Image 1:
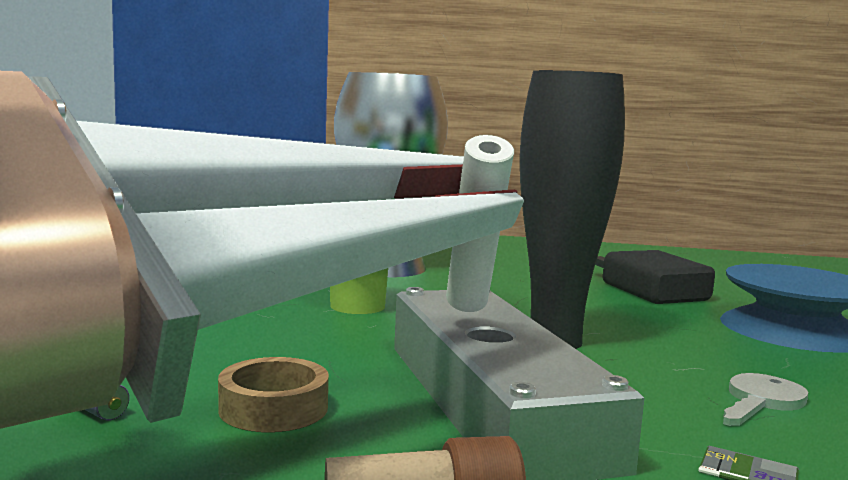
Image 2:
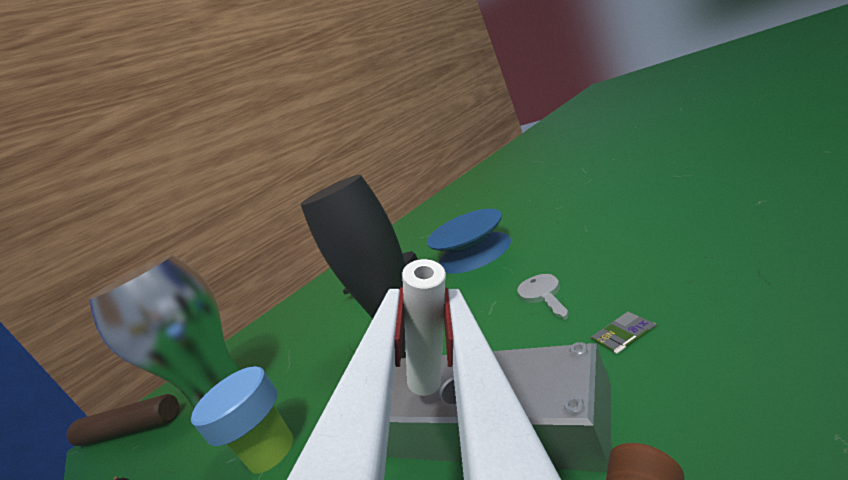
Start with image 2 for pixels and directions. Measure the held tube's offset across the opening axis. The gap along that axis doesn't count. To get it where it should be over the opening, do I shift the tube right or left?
right
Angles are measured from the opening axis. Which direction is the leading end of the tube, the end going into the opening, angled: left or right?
left
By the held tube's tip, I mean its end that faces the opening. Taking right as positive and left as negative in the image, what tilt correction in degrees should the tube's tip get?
16.9°
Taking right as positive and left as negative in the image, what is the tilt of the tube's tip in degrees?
-16.9°
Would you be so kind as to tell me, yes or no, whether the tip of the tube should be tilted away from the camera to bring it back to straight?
No
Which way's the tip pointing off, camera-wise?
Away from the camera.
